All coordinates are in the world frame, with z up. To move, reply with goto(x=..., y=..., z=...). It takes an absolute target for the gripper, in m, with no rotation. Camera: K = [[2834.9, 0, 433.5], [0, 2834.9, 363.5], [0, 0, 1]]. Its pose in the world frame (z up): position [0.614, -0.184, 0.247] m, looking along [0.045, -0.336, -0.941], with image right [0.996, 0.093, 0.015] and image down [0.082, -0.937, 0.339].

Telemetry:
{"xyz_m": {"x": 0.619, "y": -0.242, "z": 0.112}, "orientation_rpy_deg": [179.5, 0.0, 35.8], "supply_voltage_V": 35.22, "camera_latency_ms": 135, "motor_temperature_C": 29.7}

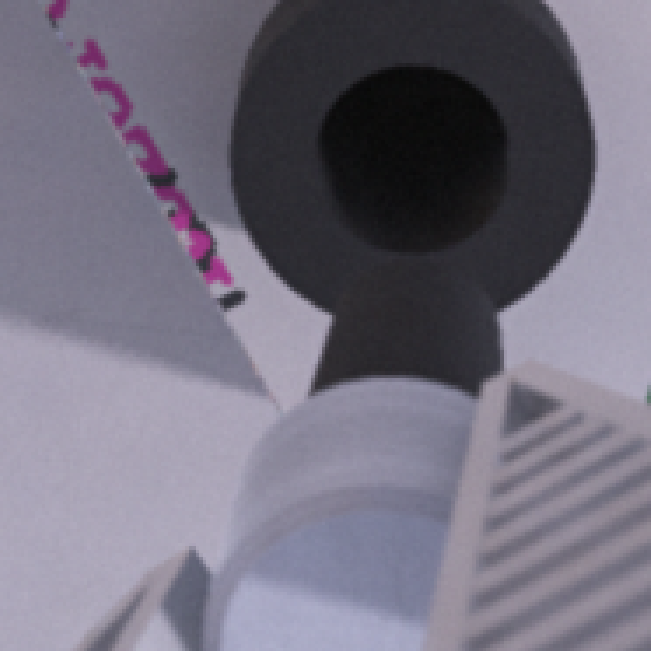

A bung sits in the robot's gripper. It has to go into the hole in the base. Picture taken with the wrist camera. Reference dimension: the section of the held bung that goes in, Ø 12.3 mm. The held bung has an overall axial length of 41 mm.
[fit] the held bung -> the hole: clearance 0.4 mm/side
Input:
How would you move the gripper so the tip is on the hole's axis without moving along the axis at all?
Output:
goto(x=0.618, y=-0.236, z=0.112)
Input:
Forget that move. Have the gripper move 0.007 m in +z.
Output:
goto(x=0.619, y=-0.242, z=0.119)
